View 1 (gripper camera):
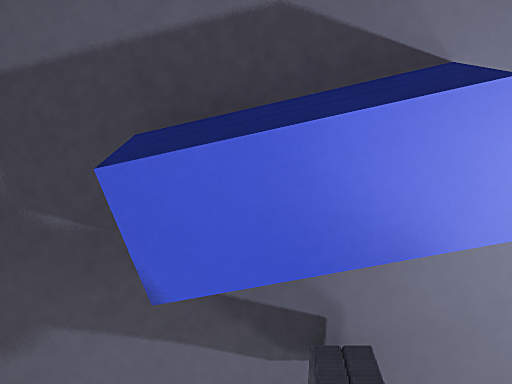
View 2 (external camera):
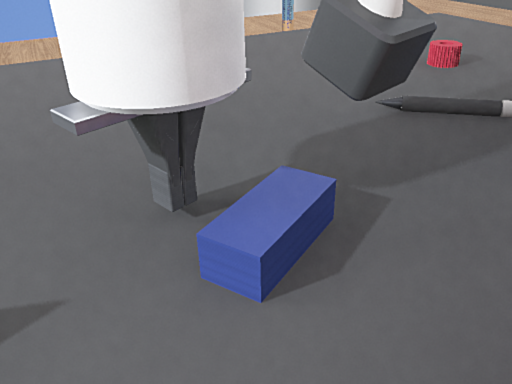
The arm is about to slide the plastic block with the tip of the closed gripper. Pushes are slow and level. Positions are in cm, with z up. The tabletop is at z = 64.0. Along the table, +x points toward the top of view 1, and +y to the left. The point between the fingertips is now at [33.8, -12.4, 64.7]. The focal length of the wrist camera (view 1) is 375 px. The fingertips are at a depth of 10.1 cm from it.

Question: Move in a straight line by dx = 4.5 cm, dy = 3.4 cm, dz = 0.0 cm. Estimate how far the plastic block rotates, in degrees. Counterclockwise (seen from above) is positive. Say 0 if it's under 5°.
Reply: -28
